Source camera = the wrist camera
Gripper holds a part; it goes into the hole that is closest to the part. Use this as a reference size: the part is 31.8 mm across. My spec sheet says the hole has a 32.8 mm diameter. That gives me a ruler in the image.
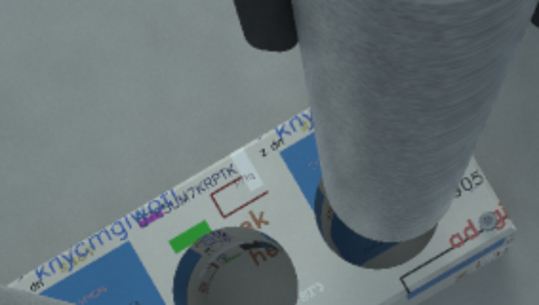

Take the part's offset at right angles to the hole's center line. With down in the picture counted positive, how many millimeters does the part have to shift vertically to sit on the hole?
2.9 mm
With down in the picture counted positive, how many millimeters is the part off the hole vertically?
-2.9 mm
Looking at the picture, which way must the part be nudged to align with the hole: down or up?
Down
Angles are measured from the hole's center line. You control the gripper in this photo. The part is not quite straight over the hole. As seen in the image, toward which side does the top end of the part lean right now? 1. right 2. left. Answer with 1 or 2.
1
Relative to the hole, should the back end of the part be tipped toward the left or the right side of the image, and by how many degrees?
Toward the left side, 5 degrees
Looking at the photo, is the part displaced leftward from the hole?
No
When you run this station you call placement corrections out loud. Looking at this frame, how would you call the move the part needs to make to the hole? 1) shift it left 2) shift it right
1
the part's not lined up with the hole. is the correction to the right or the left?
to the left
